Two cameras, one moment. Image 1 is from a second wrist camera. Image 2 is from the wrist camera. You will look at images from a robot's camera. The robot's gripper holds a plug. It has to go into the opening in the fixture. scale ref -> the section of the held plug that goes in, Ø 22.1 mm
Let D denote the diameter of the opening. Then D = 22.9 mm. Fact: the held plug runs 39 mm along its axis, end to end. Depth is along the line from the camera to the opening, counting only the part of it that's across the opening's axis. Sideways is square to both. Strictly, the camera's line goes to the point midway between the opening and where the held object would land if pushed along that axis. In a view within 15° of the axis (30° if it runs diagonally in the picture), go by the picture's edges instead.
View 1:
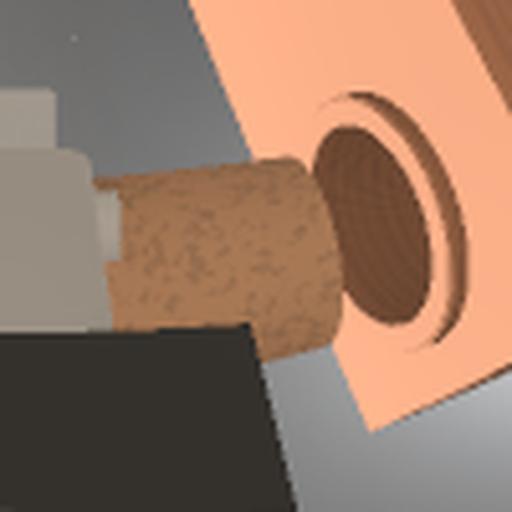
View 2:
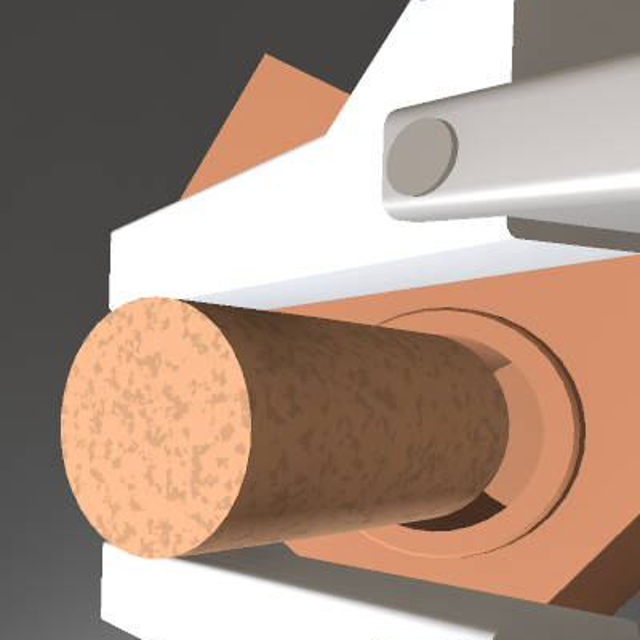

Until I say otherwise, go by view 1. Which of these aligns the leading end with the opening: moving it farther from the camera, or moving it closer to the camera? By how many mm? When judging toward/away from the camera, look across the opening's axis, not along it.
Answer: farther, 2 mm
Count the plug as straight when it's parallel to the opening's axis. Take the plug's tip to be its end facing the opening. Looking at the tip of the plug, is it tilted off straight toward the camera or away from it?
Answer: Toward
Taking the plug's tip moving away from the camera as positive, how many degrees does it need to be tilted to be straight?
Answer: 8°
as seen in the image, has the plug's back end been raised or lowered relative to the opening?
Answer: it's been raised.
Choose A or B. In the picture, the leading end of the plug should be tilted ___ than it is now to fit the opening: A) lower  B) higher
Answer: B
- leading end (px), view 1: (304, 252)
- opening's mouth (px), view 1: (367, 226)
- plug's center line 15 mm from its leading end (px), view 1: (155, 279)
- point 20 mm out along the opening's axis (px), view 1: (189, 280)
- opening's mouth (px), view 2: (428, 432)
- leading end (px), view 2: (410, 426)
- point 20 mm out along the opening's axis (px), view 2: (344, 431)
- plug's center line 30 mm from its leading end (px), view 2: (214, 427)
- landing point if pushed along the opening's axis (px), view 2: (442, 427)
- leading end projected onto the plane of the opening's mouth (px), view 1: (375, 228)
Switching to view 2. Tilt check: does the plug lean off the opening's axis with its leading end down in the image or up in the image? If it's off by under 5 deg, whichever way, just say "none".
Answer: none
